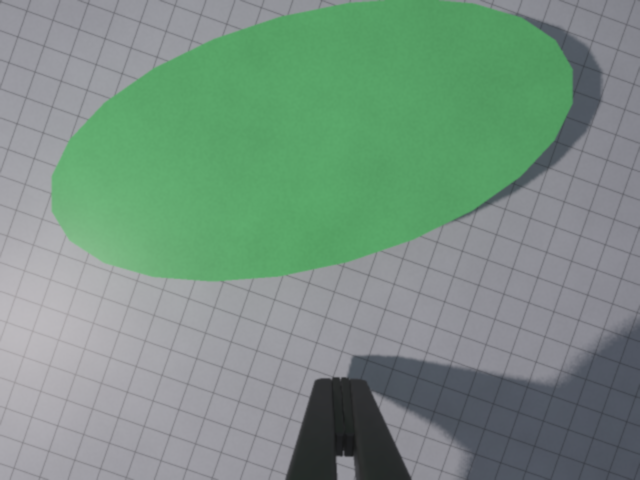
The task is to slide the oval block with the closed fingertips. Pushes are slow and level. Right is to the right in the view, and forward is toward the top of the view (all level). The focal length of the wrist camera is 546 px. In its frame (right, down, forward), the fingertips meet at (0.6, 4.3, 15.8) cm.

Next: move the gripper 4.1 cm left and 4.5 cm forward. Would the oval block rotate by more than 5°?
Yes.

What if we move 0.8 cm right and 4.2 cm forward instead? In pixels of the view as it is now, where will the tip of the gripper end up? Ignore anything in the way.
(369, 241)

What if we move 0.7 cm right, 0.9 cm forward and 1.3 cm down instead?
(360, 346)
